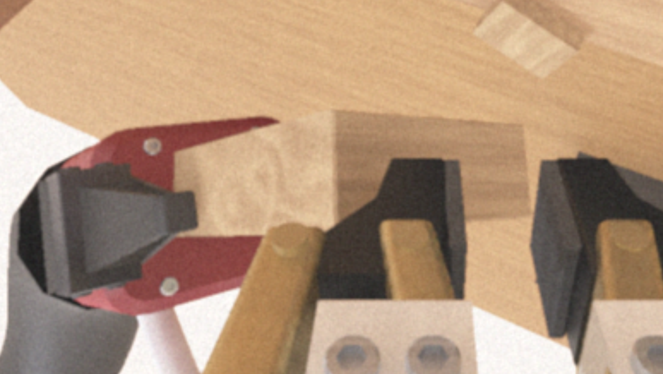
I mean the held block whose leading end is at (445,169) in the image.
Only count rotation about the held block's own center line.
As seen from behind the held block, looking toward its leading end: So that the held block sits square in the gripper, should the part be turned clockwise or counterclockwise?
Clockwise
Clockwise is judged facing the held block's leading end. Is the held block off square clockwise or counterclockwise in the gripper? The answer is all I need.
Clockwise
